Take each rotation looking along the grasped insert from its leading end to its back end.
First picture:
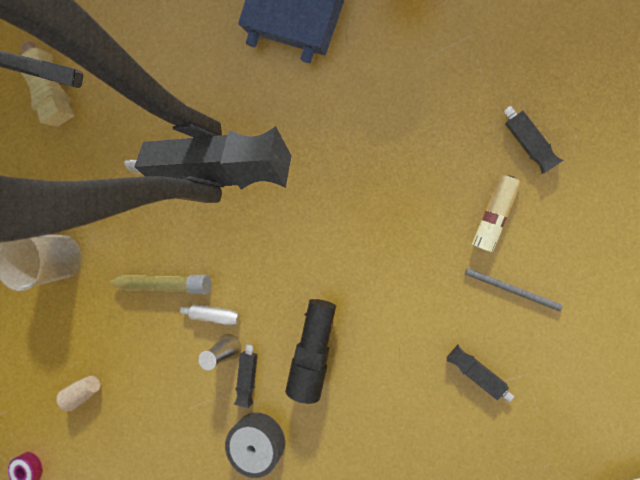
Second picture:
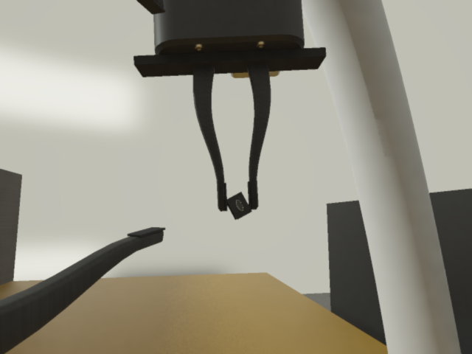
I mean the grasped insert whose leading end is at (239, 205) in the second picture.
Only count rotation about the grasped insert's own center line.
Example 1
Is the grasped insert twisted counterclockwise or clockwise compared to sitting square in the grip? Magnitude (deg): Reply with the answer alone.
Counterclockwise, 25°
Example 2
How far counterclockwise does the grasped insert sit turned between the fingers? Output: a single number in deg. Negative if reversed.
+25
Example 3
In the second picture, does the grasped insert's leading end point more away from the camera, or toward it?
Toward
